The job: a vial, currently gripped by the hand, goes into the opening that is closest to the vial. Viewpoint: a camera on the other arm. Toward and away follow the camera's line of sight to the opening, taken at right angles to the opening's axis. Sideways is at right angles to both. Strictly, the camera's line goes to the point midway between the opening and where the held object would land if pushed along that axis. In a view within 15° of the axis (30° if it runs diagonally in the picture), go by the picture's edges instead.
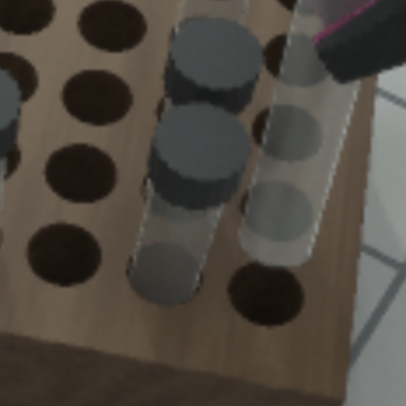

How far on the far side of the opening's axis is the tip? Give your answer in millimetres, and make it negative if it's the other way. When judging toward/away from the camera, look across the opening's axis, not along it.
-1.4
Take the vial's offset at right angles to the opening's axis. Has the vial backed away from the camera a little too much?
No
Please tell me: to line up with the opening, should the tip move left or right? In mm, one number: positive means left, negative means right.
-1.8
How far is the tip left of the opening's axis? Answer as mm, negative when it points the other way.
1.8
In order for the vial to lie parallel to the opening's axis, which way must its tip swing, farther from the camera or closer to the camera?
Farther
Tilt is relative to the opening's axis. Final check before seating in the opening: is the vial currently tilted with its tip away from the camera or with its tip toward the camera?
It is tilted with its tip 20° toward the camera.
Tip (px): (273, 249)
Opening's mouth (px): (266, 293)
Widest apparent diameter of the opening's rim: 77 px
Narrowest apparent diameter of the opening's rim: 63 px
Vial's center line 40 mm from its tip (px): (326, 52)
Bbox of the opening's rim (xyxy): [228, 261, 304, 326]
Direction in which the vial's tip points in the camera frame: [-0.09, 0.75, 0.65]
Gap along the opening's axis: 16.3 mm
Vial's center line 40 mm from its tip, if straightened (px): (327, 110)
